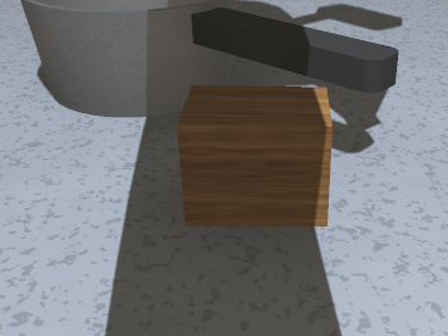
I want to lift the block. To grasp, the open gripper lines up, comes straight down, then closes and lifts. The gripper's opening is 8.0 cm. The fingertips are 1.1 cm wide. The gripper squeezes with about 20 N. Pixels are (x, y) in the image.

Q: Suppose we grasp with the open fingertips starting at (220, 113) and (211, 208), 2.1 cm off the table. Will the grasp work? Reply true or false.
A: true
